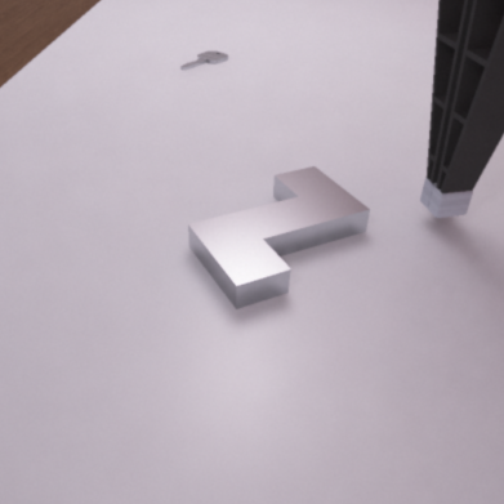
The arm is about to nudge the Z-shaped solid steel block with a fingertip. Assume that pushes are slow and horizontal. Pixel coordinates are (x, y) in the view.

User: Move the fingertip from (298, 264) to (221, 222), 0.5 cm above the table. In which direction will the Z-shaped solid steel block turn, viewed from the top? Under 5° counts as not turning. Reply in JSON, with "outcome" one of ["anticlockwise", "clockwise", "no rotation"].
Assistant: {"outcome": "clockwise"}
